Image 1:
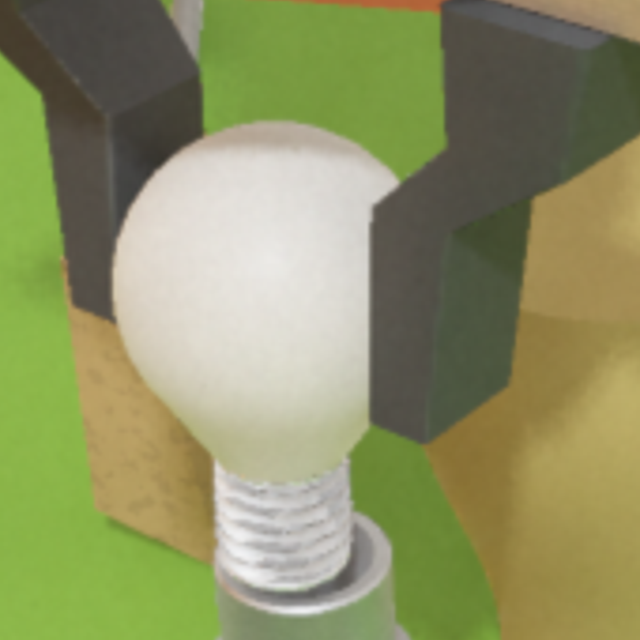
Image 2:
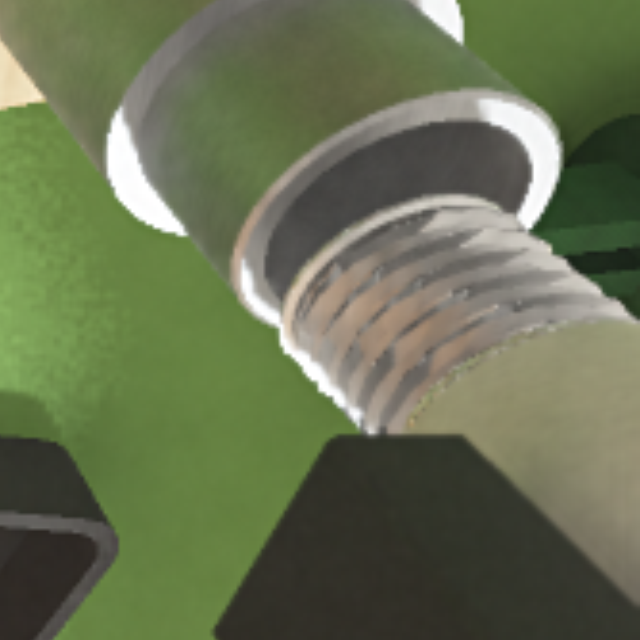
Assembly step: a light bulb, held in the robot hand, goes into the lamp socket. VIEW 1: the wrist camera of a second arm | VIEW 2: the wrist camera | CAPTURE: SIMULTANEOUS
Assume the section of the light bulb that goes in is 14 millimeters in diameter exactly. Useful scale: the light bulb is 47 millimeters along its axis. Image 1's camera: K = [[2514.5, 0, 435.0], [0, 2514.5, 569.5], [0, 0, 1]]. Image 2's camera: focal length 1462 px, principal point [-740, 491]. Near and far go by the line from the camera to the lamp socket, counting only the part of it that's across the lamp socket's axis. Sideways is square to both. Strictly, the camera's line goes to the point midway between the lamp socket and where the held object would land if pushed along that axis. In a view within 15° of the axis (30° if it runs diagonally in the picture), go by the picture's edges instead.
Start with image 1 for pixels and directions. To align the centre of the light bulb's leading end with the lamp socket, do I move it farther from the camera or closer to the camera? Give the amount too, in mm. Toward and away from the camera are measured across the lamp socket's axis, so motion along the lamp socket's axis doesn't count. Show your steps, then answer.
Image 1: leading end at [284, 553], lamp socket at [302, 553]
Image 2: leading end at [390, 280], lamp socket at [394, 223]
Let g be the gap along the axis, d the offset away from image 1's camera, and s the offset to the right in image 1
s ≈ -1.8 mm
In image 1 it looks 0.2 mm out along the axis: 0.79 g + 0.61 d = 0.2
In image 2 it looks 2.8 mm out along the axis: 0.75 g - 0.64 d + 0.15 s = 2.8
Solving: g = 2.1 mm, d = -2.4 mm
So: Farther, 2.4 mm
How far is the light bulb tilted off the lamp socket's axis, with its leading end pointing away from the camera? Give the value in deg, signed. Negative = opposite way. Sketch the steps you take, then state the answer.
Leading end at [284, 553]
30 mm back along its center line: [276, 303]
If it were straight, that would be at [264, 305]
The difference has a component of 1.3 px farther from the camera
At about 5.59 px/mm, that's 1.3 / 5.59 = 0.2 mm
Its back end leans asin(0.2 / 30) = 0° that way
So: 0
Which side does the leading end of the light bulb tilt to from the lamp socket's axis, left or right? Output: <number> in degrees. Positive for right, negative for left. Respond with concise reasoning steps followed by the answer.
Leading end at [284, 553]
30 mm back along its center line: [276, 303]
If it were straight, that would be at [264, 305]
The difference has a component of 11.7 px right
At about 10.48 px/mm, that's 11.7 / 10.48 = 1.1 mm
Its back end leans asin(1.1 / 30) = 2° that way, so its leading end points left
So: -2
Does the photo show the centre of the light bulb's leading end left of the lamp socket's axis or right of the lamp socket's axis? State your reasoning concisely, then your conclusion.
Leading end at [284, 553], lamp socket at [302, 553]
Gap along the axis ≈ 2.1 mm
Pushed straight in, it lands at [286, 569]
Its miss has a component of 17.6 px left
Scale that way ≈ 9.64 px/mm
Offset = 17.6 / 9.64 = 1.8 mm
So: Left
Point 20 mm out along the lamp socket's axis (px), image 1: [290, 395]
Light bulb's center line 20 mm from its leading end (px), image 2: [606, 490]
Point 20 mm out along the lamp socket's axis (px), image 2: [598, 433]
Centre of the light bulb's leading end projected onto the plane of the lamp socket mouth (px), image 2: [372, 261]
